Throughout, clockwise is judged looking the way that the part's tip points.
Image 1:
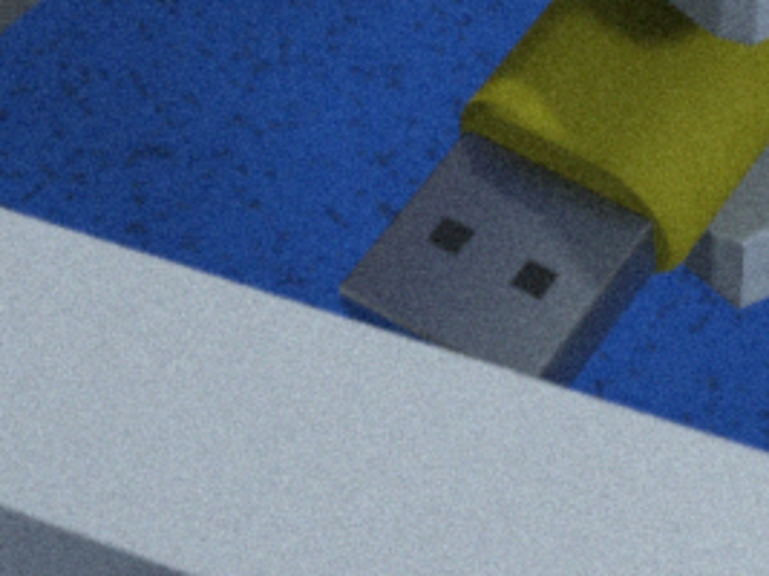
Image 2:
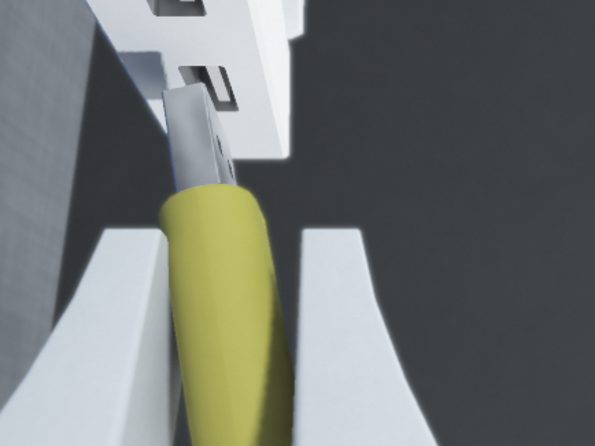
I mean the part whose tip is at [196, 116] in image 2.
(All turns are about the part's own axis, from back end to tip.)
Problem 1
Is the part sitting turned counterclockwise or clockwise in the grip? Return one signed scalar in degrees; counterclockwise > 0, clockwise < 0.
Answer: +4.3

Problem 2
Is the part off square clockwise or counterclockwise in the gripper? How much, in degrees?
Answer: Counterclockwise, 4.3 deg

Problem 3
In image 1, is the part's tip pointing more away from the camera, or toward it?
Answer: Toward
